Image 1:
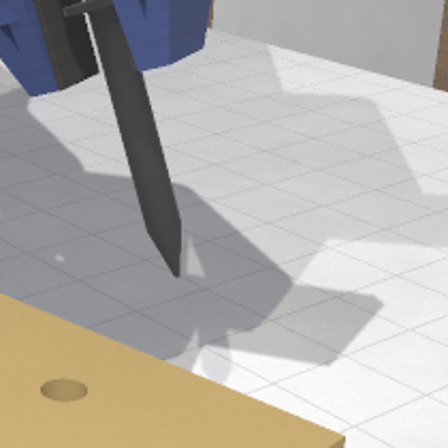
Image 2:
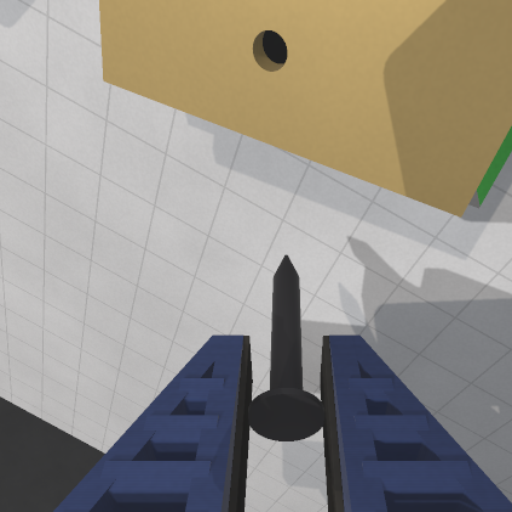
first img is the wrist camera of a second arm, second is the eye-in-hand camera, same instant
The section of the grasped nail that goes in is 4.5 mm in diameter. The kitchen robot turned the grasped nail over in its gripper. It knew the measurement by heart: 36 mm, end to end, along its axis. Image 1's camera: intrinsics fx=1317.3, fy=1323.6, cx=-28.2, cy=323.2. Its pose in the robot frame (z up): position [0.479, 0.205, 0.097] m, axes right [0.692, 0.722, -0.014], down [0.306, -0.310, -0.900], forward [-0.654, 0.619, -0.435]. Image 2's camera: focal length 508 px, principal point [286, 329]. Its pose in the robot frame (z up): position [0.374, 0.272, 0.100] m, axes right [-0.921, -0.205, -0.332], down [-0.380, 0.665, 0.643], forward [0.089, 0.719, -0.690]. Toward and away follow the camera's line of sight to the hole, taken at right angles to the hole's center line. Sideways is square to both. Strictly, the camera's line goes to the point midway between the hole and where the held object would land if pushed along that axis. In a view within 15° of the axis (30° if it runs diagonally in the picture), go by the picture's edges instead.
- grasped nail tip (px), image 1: [177, 276]
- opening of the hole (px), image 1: [64, 390]
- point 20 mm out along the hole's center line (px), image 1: [67, 214]
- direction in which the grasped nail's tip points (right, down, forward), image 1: [0.29, 0.93, 0.24]
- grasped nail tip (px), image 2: [286, 256]
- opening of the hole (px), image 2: [269, 51]
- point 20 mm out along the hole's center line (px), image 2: [205, 100]
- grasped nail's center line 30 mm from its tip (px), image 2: [286, 384]
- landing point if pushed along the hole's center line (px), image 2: [286, 255]
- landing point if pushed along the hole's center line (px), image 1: [177, 278]
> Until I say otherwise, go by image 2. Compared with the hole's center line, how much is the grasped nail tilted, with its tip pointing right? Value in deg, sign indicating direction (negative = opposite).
-15.7
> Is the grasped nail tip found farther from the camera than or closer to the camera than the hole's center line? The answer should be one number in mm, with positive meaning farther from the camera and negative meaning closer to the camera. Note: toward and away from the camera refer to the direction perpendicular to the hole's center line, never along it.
25.1
